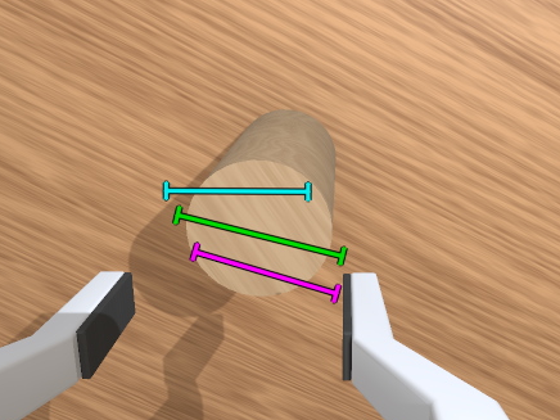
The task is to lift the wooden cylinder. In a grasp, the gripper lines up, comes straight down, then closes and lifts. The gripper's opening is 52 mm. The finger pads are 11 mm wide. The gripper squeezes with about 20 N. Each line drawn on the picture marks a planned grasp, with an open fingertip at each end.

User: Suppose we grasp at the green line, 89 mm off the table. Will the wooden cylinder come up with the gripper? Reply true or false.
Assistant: false
